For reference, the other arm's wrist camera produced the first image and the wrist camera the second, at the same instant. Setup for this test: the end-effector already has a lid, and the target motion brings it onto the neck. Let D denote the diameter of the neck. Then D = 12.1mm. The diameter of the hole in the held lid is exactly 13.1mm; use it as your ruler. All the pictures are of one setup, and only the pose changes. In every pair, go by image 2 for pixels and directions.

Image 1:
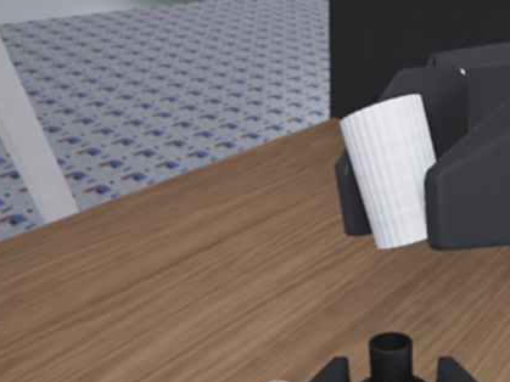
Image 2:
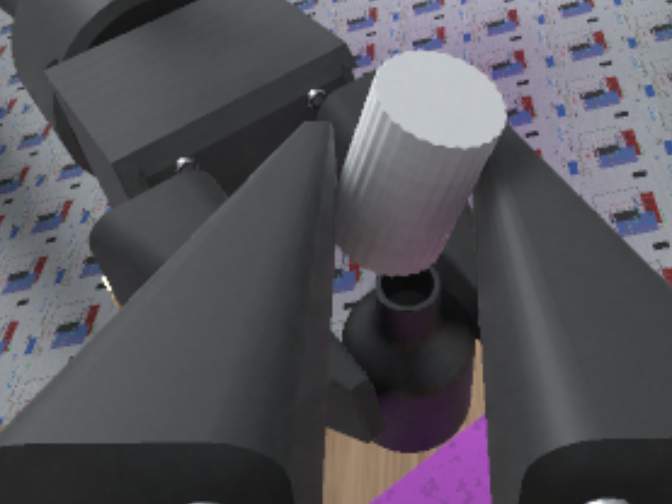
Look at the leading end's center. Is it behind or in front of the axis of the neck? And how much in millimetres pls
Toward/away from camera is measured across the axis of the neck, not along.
7 mm in front

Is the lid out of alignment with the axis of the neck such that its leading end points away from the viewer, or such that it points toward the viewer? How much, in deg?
2° toward

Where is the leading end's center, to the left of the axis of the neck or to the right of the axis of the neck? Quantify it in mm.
3 mm left

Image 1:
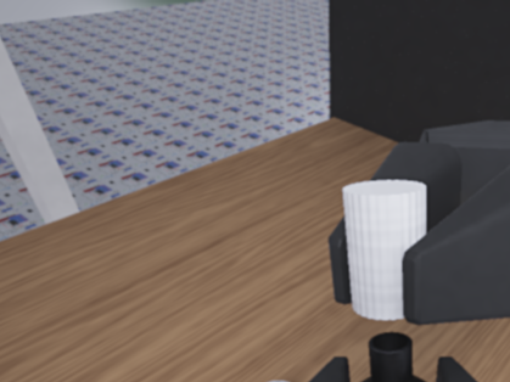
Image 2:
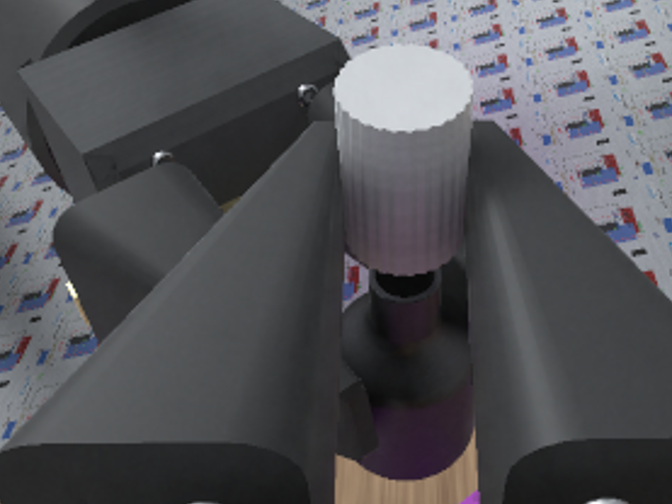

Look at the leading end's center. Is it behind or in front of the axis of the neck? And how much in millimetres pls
0 mm

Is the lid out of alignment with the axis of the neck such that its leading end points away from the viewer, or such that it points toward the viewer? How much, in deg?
0°

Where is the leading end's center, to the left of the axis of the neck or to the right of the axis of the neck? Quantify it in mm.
0 mm
